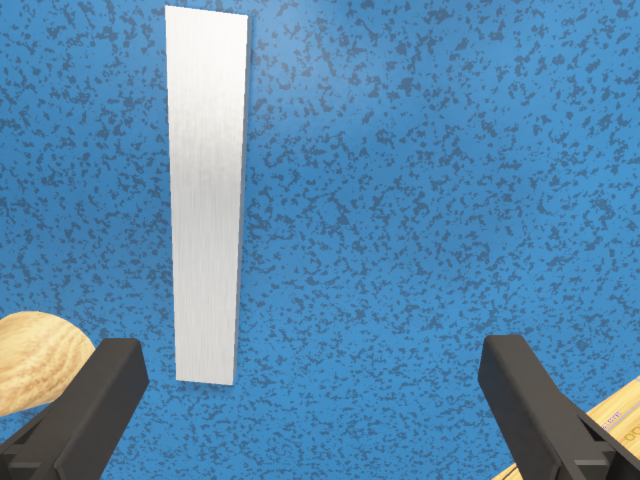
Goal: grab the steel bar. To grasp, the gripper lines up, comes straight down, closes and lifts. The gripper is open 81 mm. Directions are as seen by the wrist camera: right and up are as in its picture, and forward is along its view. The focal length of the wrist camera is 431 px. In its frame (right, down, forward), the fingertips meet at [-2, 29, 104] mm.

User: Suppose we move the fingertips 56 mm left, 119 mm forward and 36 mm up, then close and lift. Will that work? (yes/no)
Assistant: yes

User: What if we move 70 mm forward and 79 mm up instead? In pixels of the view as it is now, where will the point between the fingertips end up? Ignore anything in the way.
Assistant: [315, 116]

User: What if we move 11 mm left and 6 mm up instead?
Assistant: [267, 333]
